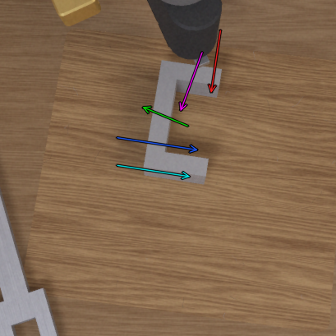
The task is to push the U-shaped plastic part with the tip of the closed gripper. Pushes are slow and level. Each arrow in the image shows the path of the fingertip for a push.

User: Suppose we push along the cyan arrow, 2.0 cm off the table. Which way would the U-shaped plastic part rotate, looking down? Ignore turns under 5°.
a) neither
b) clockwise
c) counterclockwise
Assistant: c
